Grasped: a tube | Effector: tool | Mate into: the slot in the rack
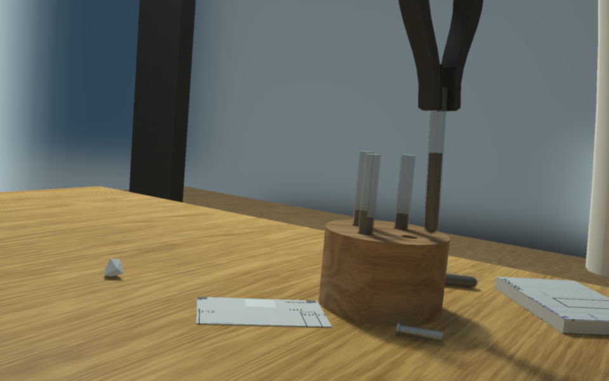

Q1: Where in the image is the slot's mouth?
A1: (409, 236)

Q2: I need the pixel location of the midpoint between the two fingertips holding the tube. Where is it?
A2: (439, 110)

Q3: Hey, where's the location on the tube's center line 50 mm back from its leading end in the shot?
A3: (435, 161)

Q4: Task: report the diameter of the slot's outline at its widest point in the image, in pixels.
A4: 16 px

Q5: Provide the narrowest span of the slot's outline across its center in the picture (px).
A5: 3 px

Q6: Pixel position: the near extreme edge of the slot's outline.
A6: (409, 238)

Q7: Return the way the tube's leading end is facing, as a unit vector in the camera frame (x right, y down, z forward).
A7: [-0.04, 0.99, 0.11]

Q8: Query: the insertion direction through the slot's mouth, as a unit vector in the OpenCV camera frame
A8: [-0.09, 0.99, 0.11]

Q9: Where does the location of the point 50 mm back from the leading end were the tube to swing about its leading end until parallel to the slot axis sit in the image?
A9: (438, 162)

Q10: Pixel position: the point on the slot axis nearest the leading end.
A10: (410, 231)

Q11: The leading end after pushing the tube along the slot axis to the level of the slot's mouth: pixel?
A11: (430, 239)

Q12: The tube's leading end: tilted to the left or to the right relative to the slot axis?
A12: Right

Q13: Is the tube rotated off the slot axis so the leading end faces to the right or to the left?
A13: Right
